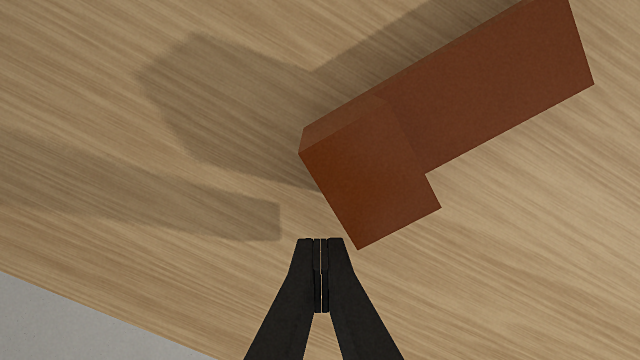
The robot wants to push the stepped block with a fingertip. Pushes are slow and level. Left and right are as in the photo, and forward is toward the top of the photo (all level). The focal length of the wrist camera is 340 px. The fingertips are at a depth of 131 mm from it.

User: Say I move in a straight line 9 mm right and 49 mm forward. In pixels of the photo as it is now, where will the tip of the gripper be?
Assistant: (347, 131)

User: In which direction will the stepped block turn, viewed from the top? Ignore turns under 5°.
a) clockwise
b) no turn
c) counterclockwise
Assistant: a

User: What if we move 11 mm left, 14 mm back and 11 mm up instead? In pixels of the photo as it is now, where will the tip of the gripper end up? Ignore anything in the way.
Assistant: (291, 308)

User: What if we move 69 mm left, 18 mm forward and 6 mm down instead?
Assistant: (141, 210)

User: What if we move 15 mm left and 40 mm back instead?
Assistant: (283, 341)
